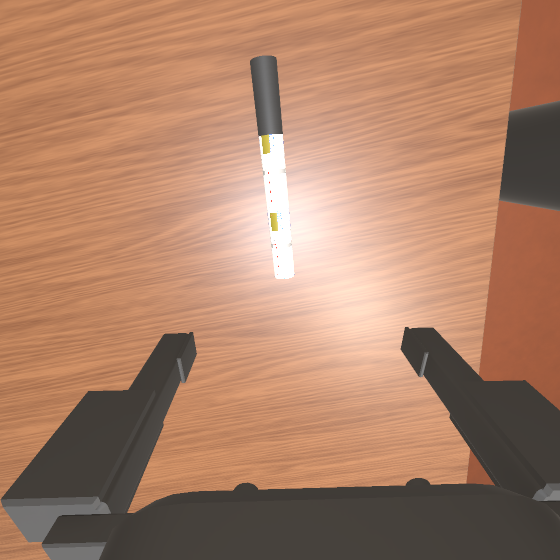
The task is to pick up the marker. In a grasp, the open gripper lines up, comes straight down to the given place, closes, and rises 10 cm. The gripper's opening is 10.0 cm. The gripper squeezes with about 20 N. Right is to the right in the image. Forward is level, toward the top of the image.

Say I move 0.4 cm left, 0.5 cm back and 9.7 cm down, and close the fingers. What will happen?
It's held firmly, and lifts cleanly.

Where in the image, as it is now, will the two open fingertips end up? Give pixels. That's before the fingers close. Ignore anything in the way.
(222, 275) and (345, 272)

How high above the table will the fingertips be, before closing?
0.5 cm

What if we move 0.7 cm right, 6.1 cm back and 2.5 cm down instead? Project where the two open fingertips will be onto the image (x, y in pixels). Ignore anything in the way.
(228, 395) and (380, 392)

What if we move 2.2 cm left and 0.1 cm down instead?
(150, 341) and (356, 336)

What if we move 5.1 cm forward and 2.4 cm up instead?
(155, 258) and (461, 252)

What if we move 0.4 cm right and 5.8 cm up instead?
(154, 468) and (503, 458)
